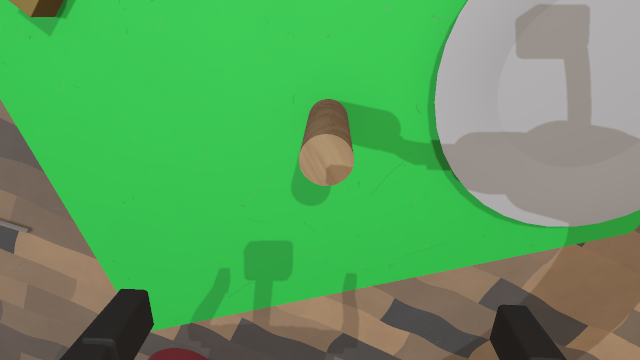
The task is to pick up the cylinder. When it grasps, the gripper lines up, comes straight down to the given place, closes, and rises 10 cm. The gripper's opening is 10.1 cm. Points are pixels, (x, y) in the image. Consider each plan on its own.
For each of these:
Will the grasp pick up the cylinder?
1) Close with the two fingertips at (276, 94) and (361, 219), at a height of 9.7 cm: Yes.
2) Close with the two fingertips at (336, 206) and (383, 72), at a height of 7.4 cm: No.
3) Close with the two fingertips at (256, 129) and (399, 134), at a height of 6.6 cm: Yes.
